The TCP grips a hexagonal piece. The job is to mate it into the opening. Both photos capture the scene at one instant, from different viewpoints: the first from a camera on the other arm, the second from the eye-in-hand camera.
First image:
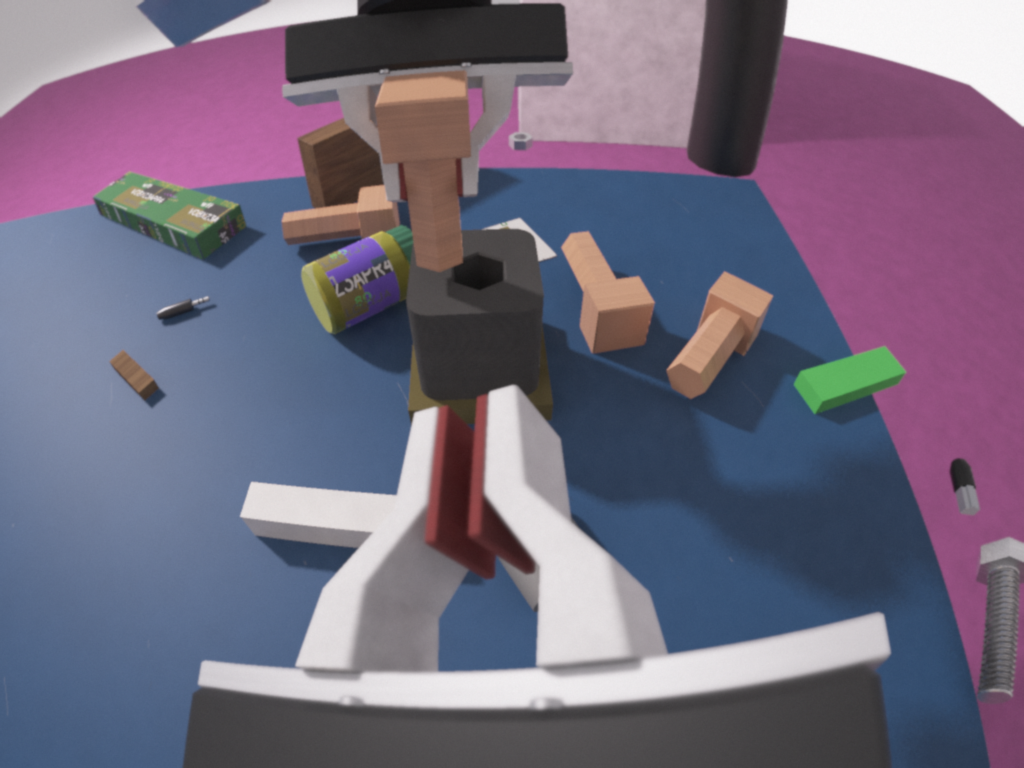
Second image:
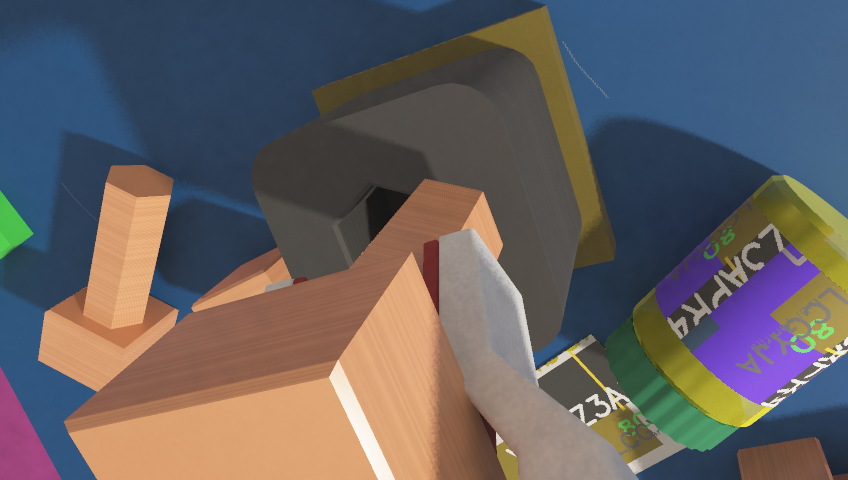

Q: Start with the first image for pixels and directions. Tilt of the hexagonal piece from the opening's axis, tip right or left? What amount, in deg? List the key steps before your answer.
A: Tip at (439, 256)
50 mm back along its center line: (430, 161)
If it were straight, that would be at (431, 162)
The difference has a component of 1.3 px left
At about 2.39 px/mm, that's 1.3 / 2.39 = 0.5 mm
Its back end leans asin(0.5 / 50) = 1° that way, so its tip points right
Answer: 1 deg right
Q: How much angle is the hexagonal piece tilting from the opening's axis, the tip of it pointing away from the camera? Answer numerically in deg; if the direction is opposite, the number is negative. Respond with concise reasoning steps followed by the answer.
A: Tip at (439, 256)
50 mm back along its center line: (430, 161)
If it were straight, that would be at (431, 162)
The difference has a component of 0.9 px away from the camera
At about 1.08 px/mm, that's 0.9 / 1.08 = 0.8 mm
Its back end leans asin(0.8 / 50) = 1° that way, so its tip points towards the camera
Answer: -1
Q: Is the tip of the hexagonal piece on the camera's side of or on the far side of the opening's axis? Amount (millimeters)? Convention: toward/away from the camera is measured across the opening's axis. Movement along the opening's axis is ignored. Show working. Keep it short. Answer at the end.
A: The first image: tip at (439, 256), opening at (478, 270)
The second image: tip at (446, 231), opening at (391, 241)
Let g be the gap along the axis, d the offset away from the first image's camera, and s the offset to the right in the first image
s ≈ -18.1 mm
In the first image it looks 7.5 mm out along the axis: 0.78 g + 0.62 d + 0.03 s = 7.5
In the second image it looks 7.4 mm across the axis (right is positive): 0.87 d - 0.49 s = 7.4
Solving: g = 11.7 mm, d = -1.7 mm
Answer: 1.7 mm to the camera's side
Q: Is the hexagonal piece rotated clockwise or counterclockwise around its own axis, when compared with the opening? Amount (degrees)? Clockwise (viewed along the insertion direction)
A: 1 deg counterclockwise
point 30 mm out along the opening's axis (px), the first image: (476, 218)
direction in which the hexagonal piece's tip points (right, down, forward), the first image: [0.00, 0.66, 0.75]
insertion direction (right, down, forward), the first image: [-0.01, 0.65, 0.76]
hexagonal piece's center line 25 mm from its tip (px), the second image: (414, 283)
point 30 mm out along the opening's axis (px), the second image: (344, 298)
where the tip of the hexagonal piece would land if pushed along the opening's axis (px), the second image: (458, 213)
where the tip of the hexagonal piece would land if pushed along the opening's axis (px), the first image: (441, 275)
